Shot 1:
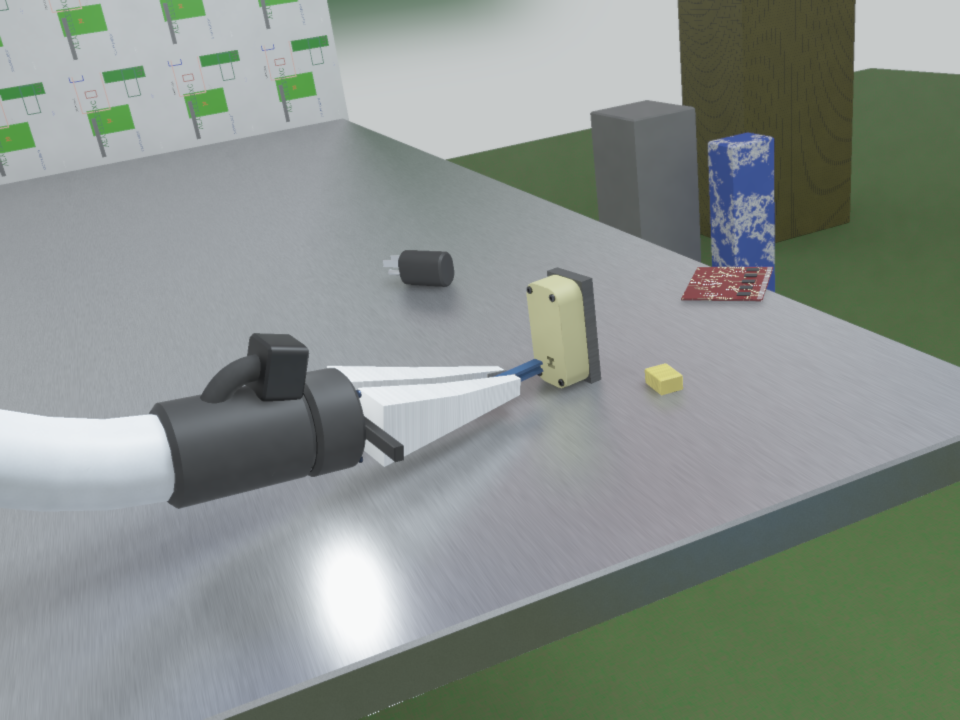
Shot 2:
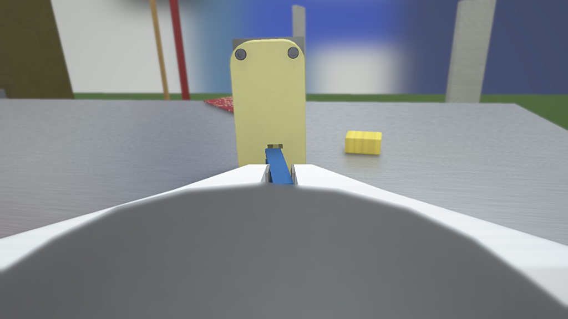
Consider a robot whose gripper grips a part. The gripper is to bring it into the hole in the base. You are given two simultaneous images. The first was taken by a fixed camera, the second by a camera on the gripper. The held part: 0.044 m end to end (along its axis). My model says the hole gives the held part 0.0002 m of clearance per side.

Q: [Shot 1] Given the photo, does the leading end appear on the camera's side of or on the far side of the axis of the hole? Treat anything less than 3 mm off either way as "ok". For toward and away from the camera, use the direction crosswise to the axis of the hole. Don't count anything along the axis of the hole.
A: ok
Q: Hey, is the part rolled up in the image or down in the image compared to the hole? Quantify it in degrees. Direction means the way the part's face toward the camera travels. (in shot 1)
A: 2 degrees down
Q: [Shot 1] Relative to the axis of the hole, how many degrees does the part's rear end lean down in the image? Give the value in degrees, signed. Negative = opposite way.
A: 2
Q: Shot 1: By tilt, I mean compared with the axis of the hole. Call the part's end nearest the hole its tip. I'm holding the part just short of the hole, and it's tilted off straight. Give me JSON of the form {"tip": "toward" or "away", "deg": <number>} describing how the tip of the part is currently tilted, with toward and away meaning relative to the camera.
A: {"tip": "away", "deg": 7}
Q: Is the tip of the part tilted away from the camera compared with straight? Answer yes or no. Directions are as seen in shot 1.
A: yes
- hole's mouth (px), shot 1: (550, 362)
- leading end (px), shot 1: (539, 365)
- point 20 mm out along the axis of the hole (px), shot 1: (526, 372)
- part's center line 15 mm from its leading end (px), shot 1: (522, 372)
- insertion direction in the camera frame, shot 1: [0.83, -0.32, 0.46]
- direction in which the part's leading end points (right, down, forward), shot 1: [0.76, -0.32, 0.57]
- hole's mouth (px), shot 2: (275, 151)
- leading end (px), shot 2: (272, 155)
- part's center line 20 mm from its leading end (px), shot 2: (276, 169)
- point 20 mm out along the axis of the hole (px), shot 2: (274, 166)
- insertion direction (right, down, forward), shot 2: [0.00, -0.35, 0.94]
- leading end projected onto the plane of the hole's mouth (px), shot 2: (273, 149)
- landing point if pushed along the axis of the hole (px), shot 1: (549, 360)
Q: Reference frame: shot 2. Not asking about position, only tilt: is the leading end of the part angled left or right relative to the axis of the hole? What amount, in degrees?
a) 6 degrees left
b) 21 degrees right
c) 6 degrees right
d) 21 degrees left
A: a
